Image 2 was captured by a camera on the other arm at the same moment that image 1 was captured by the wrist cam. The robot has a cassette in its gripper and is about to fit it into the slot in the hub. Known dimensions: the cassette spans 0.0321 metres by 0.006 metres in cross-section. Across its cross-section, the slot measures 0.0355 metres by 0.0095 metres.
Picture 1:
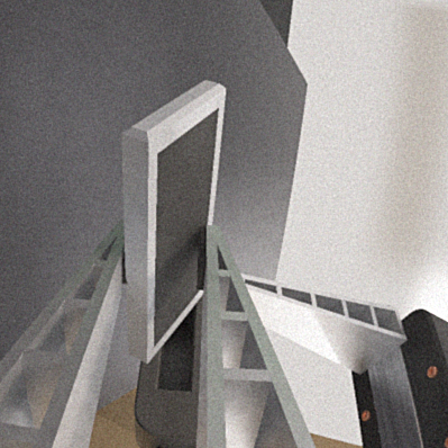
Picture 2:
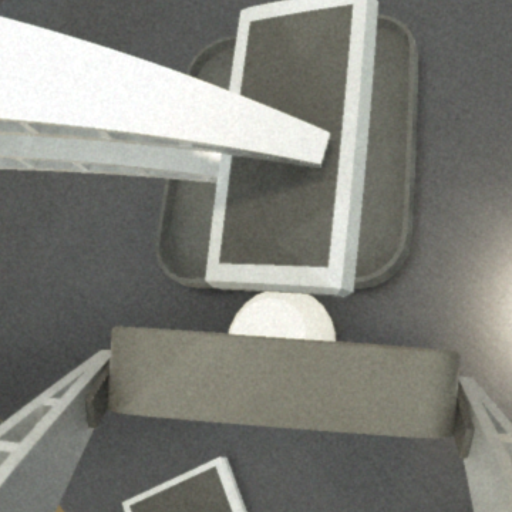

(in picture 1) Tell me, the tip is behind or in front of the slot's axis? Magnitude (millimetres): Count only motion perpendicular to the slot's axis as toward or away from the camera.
in front, 2 mm

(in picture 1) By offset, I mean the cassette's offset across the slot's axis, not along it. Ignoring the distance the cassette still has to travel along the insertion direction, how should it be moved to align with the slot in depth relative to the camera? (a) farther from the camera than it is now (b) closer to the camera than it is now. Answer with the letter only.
a

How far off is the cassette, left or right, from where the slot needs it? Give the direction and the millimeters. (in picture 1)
3 mm left

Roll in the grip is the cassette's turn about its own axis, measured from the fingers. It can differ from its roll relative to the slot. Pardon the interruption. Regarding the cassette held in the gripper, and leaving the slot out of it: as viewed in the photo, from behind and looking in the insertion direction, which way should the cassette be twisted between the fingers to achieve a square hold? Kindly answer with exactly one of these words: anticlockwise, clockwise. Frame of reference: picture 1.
anticlockwise

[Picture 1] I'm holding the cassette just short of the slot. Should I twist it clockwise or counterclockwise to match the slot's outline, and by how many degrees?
Counterclockwise, 27 degrees.

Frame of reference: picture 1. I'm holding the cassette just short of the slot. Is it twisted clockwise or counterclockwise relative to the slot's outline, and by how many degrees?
Clockwise, 27 degrees.

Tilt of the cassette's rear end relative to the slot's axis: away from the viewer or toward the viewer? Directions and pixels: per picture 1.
away
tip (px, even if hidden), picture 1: x=168, y=324
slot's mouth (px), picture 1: x=177, y=339
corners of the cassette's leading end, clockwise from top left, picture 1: x=188, y=291, x=198, y=296, x=145, y=361, x=135, y=355
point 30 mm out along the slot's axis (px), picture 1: x=182, y=271
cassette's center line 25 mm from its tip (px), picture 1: x=172, y=260
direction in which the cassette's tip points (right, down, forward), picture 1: [-0.03, 0.77, 0.63]
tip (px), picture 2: x=275, y=291
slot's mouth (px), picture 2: x=279, y=337
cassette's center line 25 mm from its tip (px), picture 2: x=288, y=175
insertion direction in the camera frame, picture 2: [-0.07, 1.00, 0.07]
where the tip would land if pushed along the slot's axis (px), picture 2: x=272, y=337
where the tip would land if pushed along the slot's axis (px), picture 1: x=167, y=343
